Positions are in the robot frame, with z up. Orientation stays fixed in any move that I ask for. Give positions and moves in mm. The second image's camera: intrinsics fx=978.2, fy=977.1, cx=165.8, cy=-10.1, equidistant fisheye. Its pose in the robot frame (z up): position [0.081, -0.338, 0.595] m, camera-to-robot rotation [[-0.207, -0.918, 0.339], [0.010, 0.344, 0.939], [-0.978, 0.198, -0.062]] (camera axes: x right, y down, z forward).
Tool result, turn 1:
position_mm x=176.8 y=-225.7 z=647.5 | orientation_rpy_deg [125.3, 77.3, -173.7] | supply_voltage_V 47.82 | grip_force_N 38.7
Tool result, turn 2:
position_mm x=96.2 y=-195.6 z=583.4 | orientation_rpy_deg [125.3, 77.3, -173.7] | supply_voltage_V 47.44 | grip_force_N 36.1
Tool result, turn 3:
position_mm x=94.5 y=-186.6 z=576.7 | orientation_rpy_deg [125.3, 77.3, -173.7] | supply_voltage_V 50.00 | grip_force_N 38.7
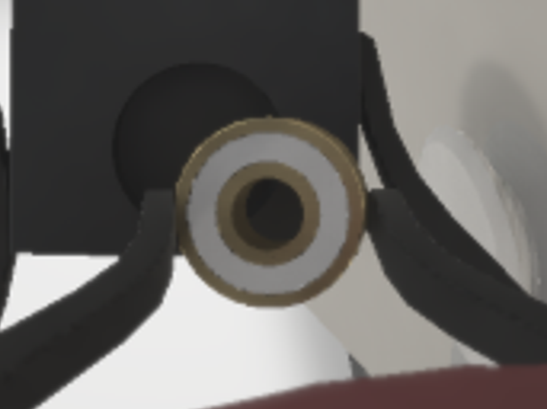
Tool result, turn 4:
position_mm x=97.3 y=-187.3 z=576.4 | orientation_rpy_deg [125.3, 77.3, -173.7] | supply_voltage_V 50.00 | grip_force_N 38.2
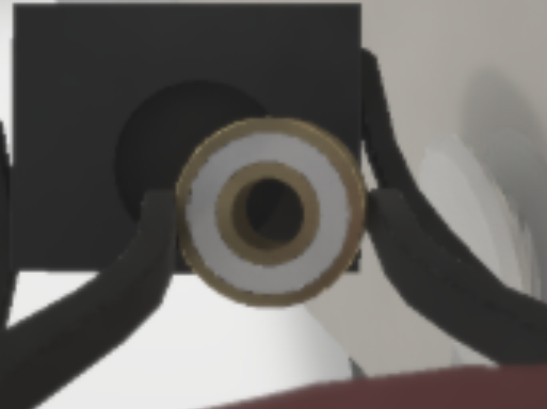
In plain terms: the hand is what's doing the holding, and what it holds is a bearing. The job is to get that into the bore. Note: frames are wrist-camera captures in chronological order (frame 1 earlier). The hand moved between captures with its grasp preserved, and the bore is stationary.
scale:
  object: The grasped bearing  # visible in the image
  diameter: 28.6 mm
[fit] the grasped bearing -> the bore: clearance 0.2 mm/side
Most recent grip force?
38.2 N
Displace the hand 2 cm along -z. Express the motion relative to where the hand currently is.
x=0.0 y=0.0 z=-20.0
